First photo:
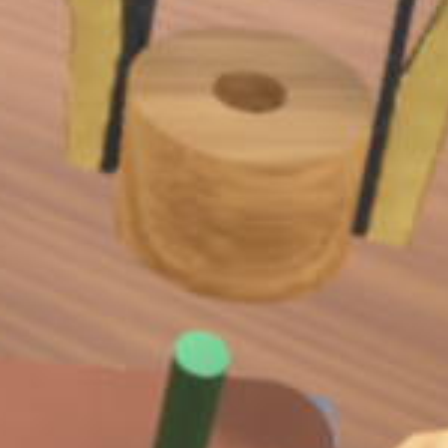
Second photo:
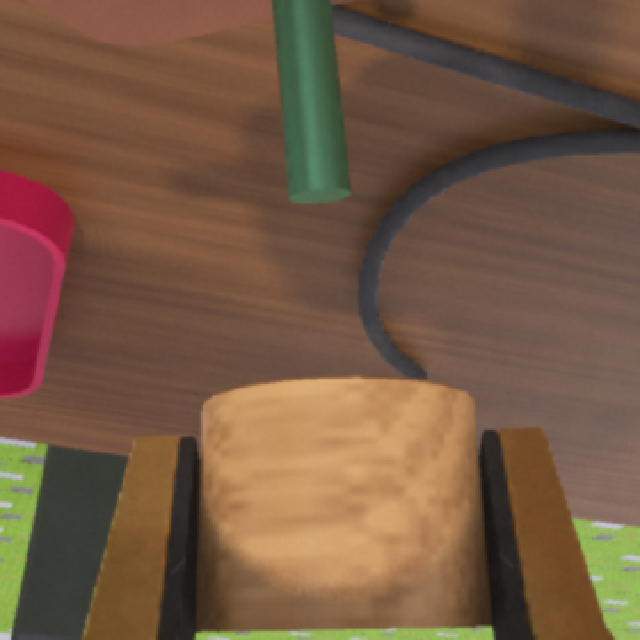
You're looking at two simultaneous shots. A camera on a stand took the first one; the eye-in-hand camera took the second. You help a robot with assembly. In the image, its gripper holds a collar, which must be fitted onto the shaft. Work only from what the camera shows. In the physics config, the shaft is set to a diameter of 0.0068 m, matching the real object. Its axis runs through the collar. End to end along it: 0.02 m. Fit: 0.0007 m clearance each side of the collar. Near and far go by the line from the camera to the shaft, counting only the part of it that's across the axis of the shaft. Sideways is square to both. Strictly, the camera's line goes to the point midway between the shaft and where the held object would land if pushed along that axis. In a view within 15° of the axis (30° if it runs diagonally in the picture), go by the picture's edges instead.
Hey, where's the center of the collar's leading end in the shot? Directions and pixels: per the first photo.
[229, 228]
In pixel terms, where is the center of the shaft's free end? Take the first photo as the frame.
[202, 353]
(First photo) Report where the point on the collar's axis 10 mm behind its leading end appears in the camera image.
[239, 161]
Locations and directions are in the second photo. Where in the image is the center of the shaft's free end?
[320, 196]
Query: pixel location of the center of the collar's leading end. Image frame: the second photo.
[338, 404]
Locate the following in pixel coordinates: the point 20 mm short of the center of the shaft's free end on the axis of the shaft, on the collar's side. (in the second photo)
[338, 388]
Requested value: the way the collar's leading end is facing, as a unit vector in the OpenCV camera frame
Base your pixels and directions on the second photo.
[-0.02, -0.89, 0.46]
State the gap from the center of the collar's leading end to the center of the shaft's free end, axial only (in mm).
21.6 mm
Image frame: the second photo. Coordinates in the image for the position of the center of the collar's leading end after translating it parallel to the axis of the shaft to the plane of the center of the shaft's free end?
[317, 192]
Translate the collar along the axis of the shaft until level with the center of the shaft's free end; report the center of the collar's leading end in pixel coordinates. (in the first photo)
[203, 340]
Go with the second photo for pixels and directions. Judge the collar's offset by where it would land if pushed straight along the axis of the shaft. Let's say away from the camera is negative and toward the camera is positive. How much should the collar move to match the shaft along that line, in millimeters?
-2.1 mm
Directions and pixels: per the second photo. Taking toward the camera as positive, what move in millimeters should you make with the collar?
-2.1 mm
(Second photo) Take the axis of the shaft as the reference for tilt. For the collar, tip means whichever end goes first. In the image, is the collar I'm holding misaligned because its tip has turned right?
Yes
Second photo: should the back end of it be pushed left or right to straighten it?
right
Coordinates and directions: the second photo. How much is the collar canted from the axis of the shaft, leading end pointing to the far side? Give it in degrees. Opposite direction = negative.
+10
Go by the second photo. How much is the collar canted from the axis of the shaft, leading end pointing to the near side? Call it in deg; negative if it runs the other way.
-10
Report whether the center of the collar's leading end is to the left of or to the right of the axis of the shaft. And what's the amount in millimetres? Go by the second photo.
Left, 0.2 mm
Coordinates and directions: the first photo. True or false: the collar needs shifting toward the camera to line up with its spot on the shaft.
True
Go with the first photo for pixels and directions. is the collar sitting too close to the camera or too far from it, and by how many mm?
too far from the camera, 2.1 mm
